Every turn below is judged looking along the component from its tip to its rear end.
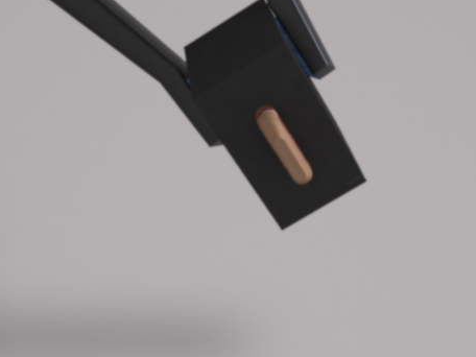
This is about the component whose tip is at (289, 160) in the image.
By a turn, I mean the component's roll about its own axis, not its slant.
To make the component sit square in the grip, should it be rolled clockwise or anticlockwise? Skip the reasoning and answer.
Anticlockwise
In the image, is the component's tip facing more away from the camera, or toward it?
Toward
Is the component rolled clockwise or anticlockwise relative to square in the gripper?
Clockwise
